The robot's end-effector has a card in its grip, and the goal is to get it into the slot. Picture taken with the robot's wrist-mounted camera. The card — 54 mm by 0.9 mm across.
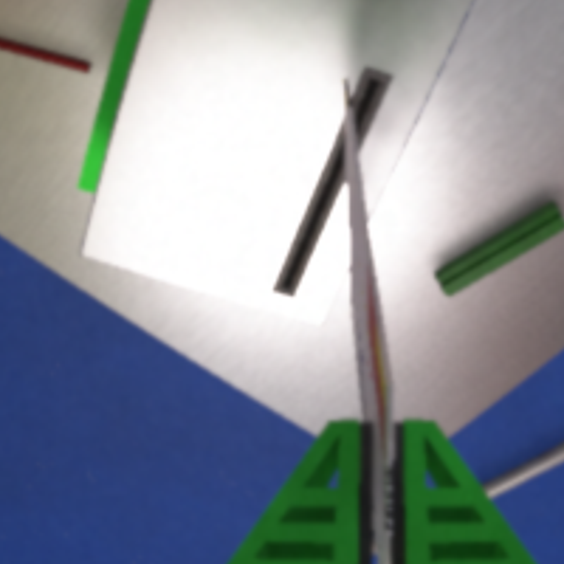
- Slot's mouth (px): [327, 192]
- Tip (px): [348, 197]
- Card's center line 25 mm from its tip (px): [356, 267]
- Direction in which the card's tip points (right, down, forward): [-0.09, -0.57, 0.82]
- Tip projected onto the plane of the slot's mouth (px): [347, 181]

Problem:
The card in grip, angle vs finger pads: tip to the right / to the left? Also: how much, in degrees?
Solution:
5° left

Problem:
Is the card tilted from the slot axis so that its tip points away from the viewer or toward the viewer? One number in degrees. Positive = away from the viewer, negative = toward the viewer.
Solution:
-1

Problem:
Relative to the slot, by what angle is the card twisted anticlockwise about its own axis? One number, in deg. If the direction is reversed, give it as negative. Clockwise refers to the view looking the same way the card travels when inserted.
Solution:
23

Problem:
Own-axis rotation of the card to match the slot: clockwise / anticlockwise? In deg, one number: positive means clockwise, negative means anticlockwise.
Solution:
23

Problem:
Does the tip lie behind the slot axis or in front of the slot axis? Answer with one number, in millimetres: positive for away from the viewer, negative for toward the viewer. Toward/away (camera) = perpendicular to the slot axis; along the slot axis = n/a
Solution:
-2.4

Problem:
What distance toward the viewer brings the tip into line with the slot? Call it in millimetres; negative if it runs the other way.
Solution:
-2.4

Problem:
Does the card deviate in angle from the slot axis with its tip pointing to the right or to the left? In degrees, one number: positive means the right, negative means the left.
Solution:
-1
